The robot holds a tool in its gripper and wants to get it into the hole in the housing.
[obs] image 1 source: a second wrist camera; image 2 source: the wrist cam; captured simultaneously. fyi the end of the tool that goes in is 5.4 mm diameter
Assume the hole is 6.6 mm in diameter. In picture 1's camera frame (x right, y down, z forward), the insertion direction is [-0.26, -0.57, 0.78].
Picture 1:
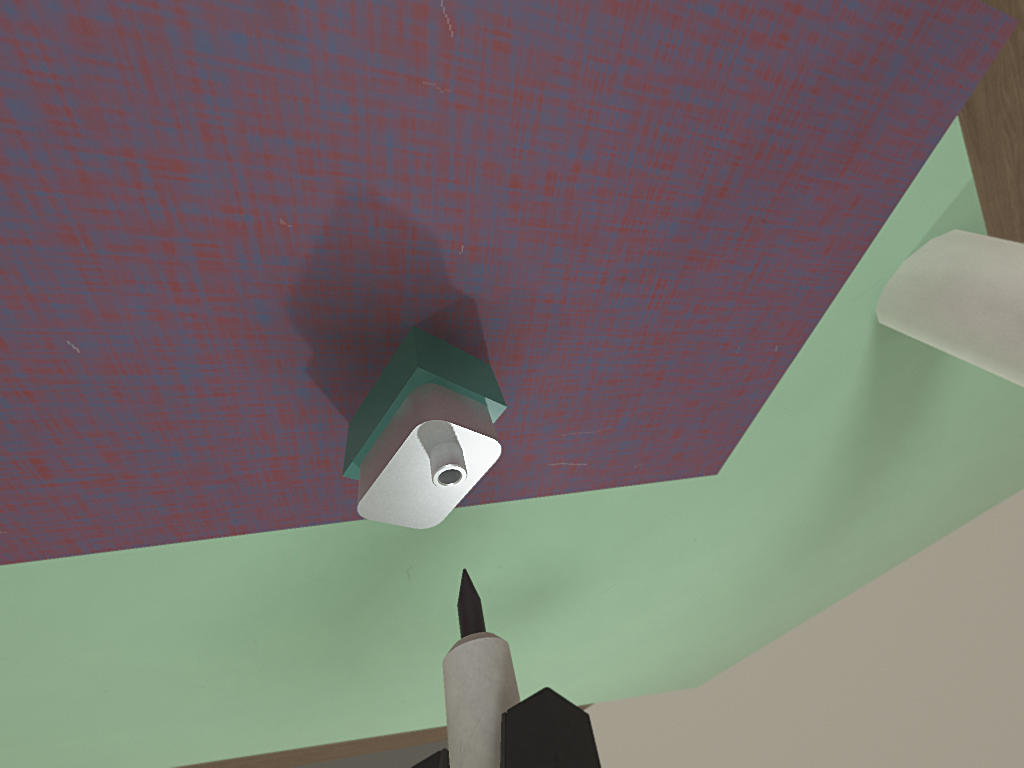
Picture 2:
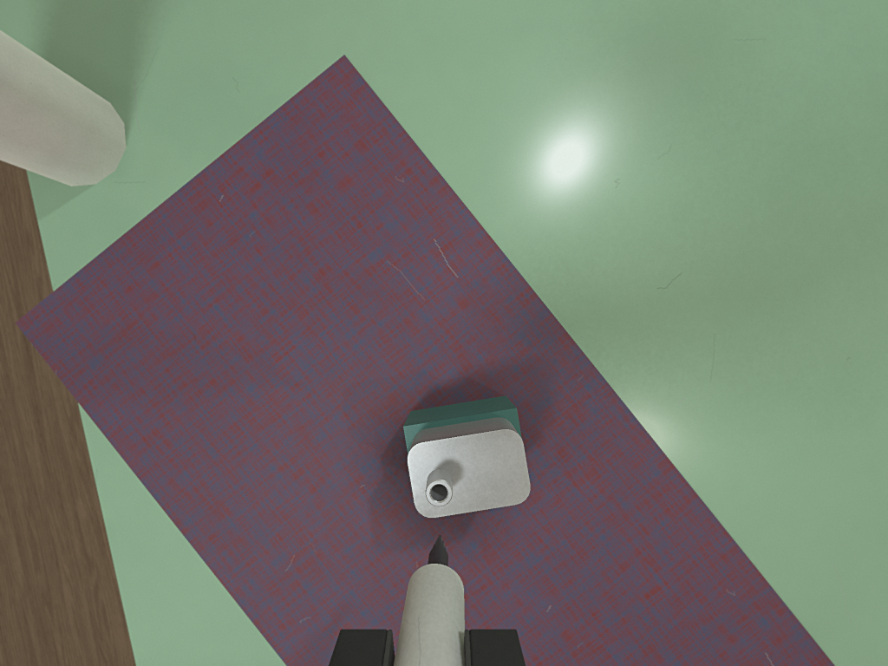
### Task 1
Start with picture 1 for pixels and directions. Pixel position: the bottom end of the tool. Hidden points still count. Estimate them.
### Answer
[464, 569]
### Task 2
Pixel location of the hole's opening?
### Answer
[450, 477]
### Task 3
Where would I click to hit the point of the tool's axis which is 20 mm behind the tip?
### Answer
[477, 662]
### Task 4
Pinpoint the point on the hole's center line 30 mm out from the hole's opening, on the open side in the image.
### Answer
[466, 575]
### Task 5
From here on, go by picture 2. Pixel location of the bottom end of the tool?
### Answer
[440, 536]
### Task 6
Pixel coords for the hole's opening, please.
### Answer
[439, 493]
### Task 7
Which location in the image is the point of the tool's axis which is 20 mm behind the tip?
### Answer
[435, 594]
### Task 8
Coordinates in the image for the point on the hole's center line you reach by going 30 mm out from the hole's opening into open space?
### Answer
[435, 544]
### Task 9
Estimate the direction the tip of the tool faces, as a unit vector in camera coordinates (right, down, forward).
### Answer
[0.04, -0.07, 1.00]
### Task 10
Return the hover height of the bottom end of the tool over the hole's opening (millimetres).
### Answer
27.6 mm
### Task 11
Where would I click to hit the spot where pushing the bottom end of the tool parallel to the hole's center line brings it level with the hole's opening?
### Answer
[442, 490]
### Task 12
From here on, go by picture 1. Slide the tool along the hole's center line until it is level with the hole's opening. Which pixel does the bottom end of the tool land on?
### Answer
[449, 481]
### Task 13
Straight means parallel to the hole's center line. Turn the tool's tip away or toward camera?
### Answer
toward
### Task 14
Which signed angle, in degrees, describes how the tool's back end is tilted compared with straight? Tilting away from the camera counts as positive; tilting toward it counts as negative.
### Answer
-4°
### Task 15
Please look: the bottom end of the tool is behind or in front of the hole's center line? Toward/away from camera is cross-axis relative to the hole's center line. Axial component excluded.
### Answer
Behind
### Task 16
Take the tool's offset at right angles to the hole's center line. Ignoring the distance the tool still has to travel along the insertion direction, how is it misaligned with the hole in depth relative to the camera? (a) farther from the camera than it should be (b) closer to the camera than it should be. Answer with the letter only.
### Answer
a
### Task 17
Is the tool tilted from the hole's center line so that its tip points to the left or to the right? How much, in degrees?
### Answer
Right, 1°
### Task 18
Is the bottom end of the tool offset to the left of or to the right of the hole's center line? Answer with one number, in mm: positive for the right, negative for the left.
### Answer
-0.2
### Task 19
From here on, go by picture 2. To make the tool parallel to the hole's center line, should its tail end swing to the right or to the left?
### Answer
Right
